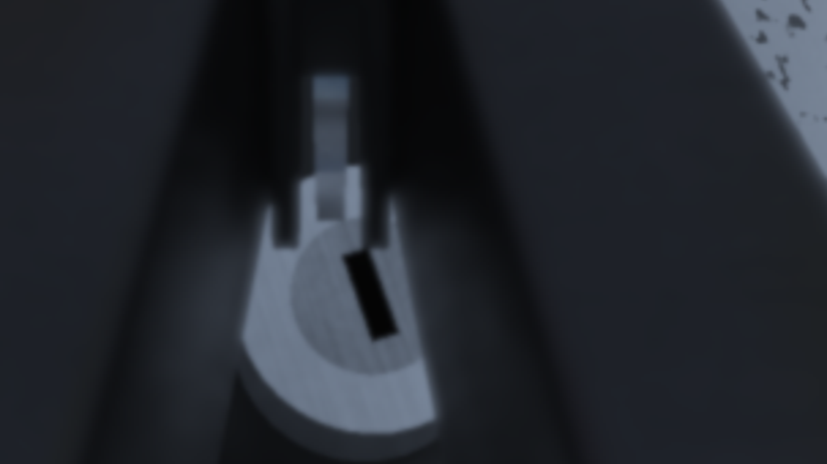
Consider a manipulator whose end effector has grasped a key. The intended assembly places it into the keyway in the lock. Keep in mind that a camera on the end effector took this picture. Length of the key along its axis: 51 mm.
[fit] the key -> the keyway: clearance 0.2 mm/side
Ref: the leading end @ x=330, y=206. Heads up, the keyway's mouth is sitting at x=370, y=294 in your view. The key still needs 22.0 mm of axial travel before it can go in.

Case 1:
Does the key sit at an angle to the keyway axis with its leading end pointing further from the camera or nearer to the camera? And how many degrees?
nearer, 3.0°
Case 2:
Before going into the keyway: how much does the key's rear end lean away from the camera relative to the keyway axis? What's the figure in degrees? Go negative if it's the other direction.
3.0
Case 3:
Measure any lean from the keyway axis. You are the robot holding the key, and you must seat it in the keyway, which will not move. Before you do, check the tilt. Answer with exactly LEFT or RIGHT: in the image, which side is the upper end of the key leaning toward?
LEFT
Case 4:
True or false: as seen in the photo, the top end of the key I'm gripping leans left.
True
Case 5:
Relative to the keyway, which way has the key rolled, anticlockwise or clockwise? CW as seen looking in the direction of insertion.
clockwise
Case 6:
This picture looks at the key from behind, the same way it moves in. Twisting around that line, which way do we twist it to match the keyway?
Counterclockwise.
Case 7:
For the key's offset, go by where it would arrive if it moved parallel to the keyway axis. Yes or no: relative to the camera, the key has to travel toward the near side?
No
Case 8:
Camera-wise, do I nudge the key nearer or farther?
farther
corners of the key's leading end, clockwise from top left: x=316, y=192, x=345, y=192, x=345, y=220, x=316, y=220
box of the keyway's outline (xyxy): [340, 246, 400, 342]
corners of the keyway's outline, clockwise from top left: x=340, y=255, x=368, y=246, x=400, y=333, x=371, y=342
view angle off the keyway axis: 18.7°
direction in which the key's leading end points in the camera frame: [0.00, 0.61, 0.80]
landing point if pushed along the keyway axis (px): x=311, y=300
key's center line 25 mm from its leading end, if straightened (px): x=360, y=61
